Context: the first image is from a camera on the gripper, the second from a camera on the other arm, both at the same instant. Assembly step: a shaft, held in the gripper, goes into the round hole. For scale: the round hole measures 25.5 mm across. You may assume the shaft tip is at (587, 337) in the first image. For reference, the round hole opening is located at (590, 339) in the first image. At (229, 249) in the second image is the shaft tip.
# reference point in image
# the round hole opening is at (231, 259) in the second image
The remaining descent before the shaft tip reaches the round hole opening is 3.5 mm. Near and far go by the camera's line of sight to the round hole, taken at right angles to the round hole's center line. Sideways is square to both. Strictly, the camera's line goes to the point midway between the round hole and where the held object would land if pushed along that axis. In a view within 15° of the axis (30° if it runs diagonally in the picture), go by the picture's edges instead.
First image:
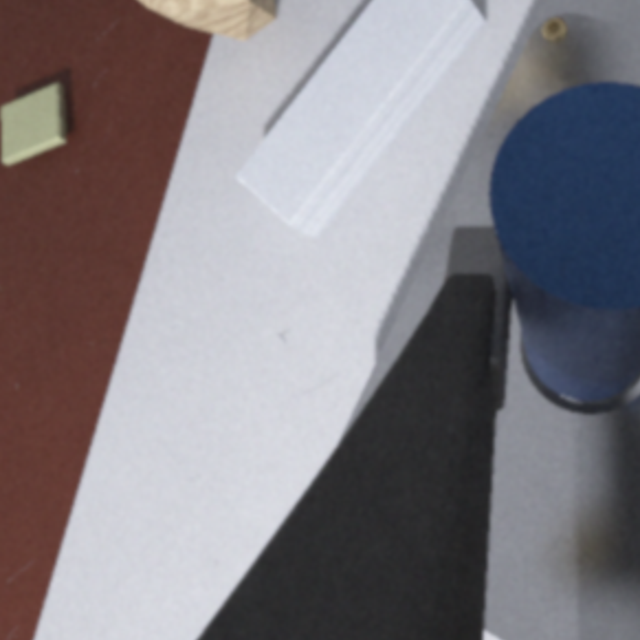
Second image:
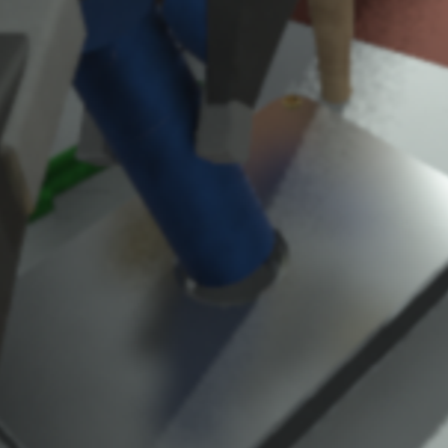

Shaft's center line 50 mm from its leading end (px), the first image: (599, 261)
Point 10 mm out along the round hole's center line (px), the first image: (577, 331)
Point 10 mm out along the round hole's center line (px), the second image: (227, 232)
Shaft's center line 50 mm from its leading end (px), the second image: (146, 101)
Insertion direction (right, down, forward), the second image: [0.04, 0.80, 0.60]
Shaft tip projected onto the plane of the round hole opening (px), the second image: (230, 258)
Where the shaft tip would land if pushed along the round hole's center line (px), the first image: (591, 340)
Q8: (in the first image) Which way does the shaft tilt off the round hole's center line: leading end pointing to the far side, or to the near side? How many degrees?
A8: Far side, 12°
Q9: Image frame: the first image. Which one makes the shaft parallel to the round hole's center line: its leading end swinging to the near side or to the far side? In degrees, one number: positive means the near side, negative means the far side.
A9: 12
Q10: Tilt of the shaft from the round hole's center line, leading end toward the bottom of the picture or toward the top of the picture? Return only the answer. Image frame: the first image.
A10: Down
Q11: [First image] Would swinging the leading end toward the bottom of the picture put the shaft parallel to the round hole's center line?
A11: No
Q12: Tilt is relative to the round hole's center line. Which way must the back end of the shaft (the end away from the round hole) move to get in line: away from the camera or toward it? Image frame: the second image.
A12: Toward it
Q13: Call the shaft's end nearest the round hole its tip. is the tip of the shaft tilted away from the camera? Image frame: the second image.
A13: no
